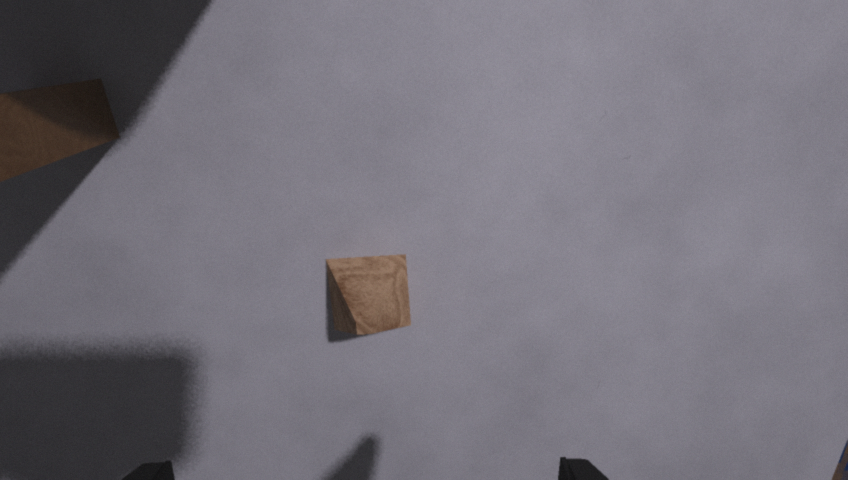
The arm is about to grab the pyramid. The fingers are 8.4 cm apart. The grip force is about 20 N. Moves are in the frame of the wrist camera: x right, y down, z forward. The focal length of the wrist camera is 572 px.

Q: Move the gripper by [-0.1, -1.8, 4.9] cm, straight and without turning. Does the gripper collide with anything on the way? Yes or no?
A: No

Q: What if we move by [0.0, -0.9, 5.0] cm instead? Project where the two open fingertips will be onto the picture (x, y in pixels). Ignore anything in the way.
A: [245, 378] and [520, 376]

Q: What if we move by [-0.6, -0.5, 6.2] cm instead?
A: [238, 379] and [495, 377]
